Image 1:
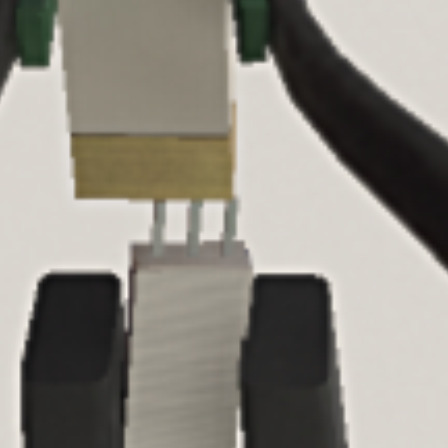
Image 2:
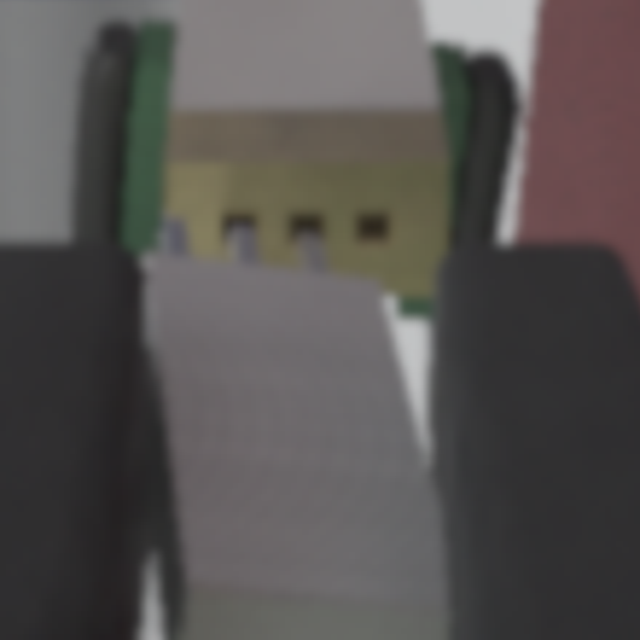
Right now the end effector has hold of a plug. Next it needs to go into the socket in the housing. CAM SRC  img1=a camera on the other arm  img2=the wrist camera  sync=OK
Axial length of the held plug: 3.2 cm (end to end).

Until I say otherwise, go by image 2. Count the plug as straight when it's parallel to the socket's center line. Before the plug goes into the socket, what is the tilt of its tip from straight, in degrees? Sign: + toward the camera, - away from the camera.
+7°

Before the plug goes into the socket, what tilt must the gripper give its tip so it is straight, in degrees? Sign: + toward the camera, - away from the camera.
-7°

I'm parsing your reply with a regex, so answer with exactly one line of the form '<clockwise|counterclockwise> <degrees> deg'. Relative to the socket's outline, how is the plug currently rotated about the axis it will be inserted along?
clockwise 12 deg

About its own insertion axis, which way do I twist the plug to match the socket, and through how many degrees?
Counterclockwise, through 12 degrees.

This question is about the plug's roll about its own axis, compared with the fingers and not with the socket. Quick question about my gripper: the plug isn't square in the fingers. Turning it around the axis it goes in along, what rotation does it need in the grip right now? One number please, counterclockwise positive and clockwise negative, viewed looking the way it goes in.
12°

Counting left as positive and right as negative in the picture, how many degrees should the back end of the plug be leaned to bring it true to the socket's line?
6°

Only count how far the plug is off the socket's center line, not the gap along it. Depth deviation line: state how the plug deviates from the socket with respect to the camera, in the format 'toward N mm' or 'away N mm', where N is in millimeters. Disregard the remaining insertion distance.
toward 1.7 mm

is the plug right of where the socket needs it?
no

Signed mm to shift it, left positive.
-3.4 mm

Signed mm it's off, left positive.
3.4 mm
